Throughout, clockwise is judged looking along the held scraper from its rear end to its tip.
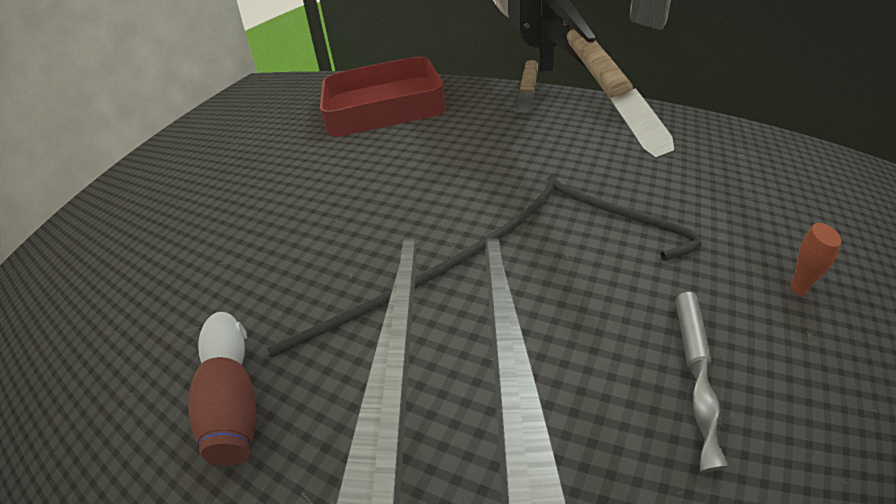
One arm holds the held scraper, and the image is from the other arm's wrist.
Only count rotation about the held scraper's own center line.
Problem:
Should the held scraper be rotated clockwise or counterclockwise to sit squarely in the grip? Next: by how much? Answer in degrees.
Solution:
Counterclockwise, 20 deg
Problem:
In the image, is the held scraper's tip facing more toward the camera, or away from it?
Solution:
Toward
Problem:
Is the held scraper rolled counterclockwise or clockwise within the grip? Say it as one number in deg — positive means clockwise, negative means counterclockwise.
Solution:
20
